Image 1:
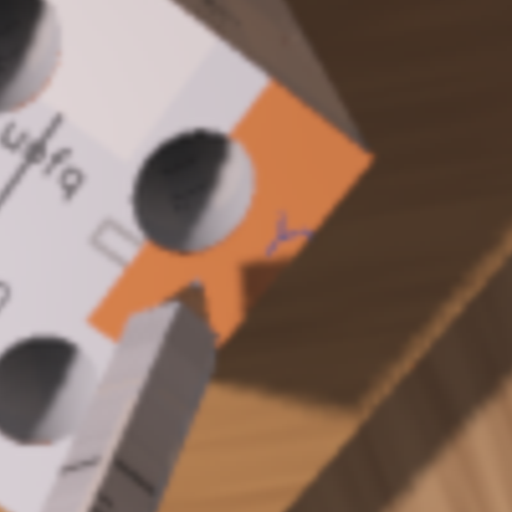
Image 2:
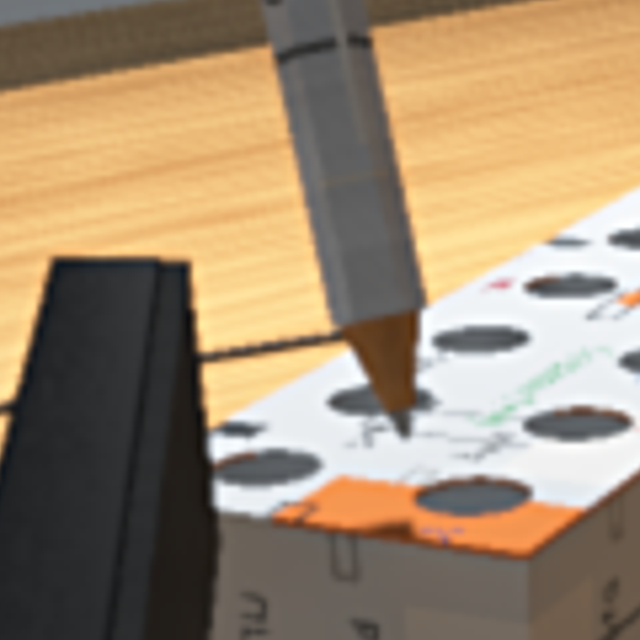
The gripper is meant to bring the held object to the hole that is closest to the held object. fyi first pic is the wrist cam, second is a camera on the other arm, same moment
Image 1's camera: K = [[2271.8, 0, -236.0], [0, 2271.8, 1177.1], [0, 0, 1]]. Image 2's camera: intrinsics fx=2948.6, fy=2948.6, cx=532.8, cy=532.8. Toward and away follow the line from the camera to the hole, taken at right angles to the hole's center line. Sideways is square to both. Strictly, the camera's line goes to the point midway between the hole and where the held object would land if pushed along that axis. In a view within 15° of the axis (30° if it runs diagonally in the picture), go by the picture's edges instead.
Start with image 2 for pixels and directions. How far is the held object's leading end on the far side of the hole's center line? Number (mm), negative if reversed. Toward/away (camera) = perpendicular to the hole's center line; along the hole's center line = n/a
-0.9

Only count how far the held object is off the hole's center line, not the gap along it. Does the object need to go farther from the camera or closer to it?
Farther from the camera, by 0.9 mm.

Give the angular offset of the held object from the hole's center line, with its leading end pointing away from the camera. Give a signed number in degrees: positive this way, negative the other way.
-19

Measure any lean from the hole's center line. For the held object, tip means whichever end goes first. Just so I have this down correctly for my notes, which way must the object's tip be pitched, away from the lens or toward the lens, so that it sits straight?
Away

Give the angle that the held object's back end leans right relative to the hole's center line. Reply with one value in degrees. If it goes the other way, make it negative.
-9

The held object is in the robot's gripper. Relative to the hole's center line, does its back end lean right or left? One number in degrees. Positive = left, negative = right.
9

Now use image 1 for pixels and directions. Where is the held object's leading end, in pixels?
(197, 284)

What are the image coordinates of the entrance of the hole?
(193, 193)

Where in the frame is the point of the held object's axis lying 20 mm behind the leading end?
(150, 394)

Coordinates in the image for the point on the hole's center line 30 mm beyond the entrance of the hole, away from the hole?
(241, 319)

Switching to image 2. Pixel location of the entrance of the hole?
(473, 495)

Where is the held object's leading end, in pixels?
(406, 440)

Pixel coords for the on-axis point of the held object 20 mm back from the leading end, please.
(363, 237)

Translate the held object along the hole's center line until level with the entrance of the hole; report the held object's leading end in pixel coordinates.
(409, 502)

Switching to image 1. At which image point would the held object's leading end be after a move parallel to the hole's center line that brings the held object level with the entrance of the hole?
(188, 258)
